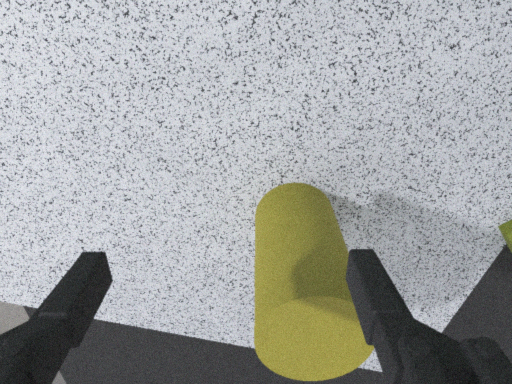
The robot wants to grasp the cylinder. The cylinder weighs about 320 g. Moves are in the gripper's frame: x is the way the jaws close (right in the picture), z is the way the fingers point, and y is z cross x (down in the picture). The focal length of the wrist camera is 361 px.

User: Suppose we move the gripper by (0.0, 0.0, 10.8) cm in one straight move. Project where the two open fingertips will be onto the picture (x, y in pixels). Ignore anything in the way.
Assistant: (176, 146) and (306, 145)

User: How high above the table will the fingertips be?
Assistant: 4.6 cm

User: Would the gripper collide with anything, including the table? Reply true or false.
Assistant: false
